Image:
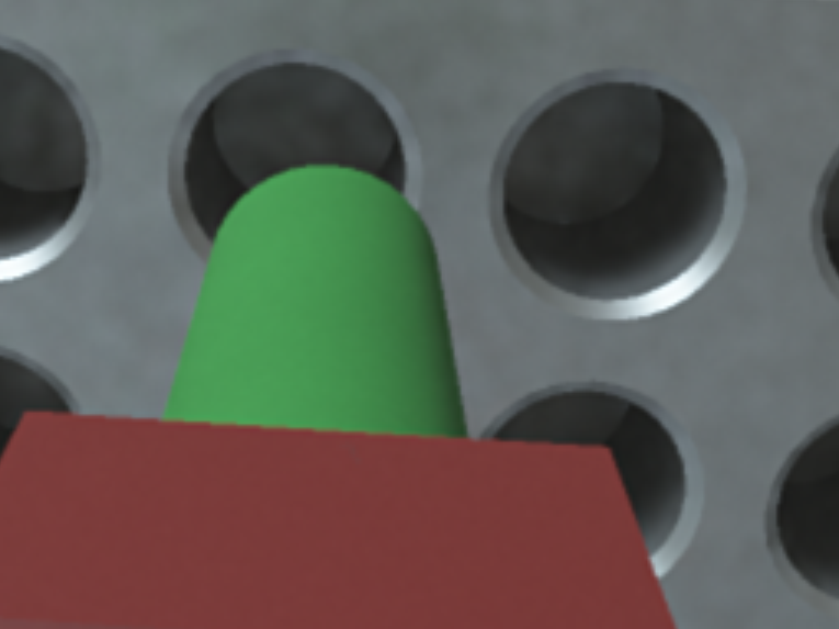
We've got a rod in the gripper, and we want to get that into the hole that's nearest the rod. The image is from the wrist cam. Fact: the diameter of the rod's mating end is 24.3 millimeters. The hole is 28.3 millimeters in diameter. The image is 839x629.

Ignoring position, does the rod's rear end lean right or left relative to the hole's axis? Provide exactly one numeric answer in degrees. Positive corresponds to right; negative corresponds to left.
0.0
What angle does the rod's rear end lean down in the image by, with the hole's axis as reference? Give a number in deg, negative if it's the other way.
2.0
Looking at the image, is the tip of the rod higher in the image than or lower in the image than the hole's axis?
lower
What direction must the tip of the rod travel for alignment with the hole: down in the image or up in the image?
up
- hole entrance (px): x=294, y=177
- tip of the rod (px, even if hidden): x=324, y=273
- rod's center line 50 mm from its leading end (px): x=313, y=460
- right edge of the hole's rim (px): x=406, y=178
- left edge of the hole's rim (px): x=182, y=176
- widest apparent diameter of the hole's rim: 223 px
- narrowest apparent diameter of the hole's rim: 219 px
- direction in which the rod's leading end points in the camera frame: [0.04, -0.33, 0.94]
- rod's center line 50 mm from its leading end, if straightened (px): x=312, y=440
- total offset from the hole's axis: 5.4 mm
